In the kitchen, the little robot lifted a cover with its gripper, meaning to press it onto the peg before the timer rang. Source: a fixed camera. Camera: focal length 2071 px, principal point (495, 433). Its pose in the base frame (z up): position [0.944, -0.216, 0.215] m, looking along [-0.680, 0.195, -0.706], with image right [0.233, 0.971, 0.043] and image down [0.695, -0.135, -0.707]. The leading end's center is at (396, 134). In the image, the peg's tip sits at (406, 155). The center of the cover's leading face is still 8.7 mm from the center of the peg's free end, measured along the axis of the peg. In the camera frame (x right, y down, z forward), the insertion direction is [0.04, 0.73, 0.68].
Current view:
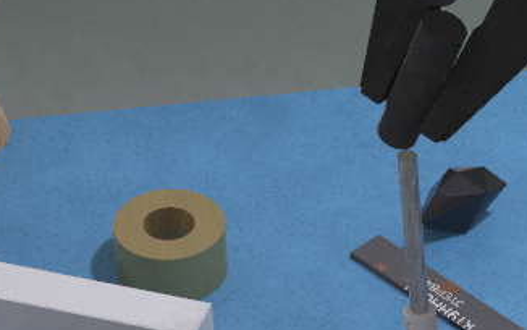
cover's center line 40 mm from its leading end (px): (444, 27)
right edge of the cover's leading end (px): (416, 138)
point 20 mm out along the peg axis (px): (401, 92)
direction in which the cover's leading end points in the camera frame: [-0.33, 0.56, 0.76]
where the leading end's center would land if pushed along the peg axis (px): (399, 161)
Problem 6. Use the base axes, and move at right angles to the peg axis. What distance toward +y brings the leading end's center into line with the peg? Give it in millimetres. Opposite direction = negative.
+3
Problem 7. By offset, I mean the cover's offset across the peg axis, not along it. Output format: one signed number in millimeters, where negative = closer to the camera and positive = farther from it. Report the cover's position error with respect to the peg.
-3
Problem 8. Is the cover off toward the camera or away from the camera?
toward the camera
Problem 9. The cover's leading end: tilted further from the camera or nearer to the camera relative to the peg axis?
further
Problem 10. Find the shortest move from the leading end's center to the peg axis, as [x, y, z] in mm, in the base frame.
[-2.2, 2.6, 0.1]
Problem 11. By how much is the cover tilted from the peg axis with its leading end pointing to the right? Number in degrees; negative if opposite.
-21
